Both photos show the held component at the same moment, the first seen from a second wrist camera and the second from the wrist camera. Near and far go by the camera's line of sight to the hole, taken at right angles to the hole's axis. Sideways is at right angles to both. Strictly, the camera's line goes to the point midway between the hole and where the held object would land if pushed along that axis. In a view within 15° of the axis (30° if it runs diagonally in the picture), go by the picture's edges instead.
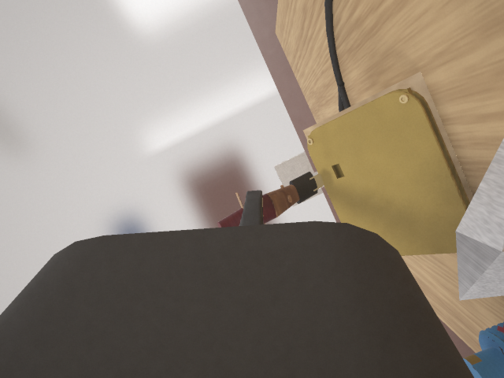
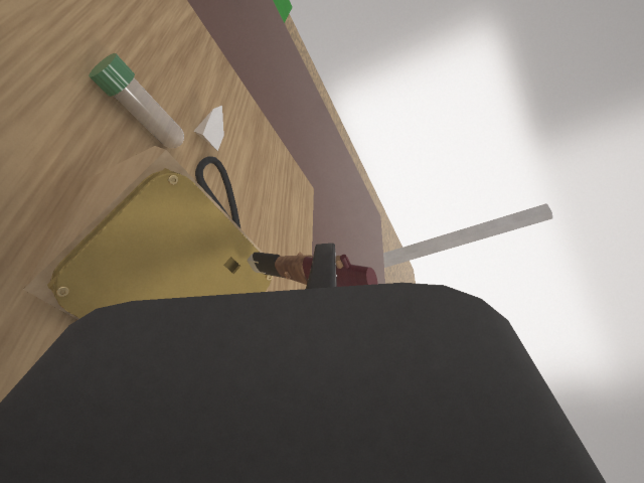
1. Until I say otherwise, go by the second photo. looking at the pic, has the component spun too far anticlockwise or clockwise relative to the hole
clockwise
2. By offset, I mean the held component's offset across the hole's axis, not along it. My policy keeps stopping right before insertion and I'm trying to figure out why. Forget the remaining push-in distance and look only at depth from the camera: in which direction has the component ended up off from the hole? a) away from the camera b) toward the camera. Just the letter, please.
a
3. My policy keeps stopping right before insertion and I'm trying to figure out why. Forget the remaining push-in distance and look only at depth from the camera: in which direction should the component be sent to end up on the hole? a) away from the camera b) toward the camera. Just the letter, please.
b
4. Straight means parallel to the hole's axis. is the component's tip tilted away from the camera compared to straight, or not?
no
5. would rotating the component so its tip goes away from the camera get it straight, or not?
yes
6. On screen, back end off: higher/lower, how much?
Higher, 16.1°
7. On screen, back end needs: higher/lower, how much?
Lower, 16.1°
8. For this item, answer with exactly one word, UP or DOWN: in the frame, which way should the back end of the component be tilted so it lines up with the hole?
DOWN
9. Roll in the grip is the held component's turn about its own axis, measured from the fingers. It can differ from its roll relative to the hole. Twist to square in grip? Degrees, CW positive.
+17.2°
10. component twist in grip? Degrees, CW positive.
-17.2°
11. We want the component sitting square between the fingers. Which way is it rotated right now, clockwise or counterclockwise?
Right now it's rotated counterclockwise, by 17.2°.
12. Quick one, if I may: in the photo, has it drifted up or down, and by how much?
Up, 6 mm
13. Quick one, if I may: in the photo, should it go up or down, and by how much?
Down, 6 mm
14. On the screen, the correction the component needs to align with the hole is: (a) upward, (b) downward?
(b) downward
